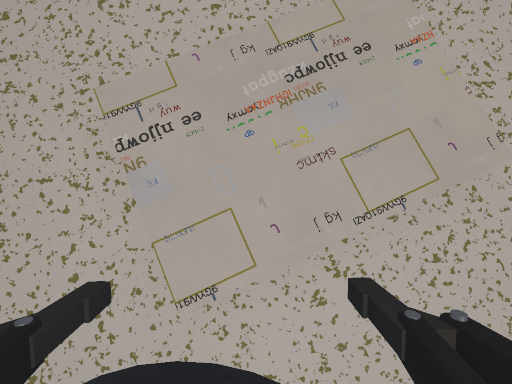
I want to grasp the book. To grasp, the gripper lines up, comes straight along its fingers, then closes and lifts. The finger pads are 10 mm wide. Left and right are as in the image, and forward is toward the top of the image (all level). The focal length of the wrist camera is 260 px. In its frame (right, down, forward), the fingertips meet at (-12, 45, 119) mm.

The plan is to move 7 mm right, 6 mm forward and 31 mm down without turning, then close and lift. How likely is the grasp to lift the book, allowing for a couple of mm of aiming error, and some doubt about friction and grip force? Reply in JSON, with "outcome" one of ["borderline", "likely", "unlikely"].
{"outcome": "unlikely"}

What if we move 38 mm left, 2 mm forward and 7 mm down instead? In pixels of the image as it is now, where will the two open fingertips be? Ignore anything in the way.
(40, 283) and (264, 280)

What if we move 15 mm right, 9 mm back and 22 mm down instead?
(160, 301) and (361, 298)
